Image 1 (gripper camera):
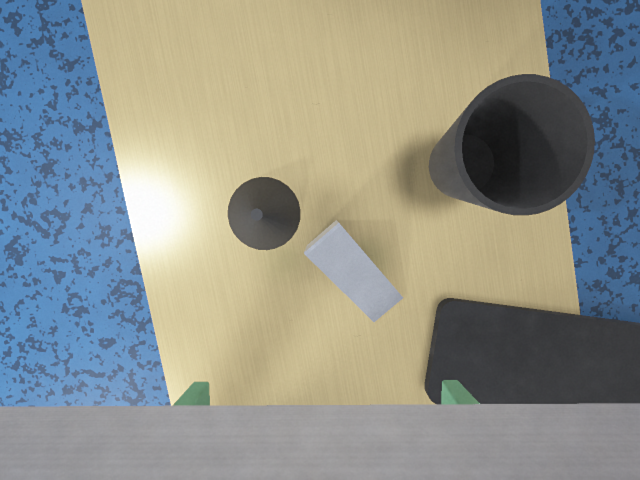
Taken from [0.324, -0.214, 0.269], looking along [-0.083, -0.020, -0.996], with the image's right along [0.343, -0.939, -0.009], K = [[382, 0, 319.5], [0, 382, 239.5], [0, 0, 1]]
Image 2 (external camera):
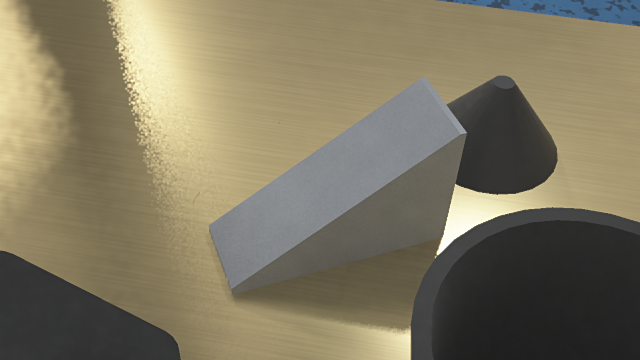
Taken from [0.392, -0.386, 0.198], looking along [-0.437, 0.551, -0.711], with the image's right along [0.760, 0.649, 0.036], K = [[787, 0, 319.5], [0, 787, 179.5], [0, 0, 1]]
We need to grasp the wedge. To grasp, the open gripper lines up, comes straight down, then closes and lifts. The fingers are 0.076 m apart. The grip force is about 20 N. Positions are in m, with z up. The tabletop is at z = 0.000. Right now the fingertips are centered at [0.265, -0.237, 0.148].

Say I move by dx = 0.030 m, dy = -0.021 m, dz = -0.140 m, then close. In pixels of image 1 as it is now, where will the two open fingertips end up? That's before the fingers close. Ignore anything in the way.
[312, 269] and [423, 268]

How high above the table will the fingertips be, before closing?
0.008 m

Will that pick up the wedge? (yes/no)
yes

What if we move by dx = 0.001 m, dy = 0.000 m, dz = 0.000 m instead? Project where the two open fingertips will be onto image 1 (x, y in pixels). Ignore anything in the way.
[211, 396] and [443, 395]

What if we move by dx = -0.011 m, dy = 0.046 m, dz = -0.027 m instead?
[110, 353] and [301, 351]
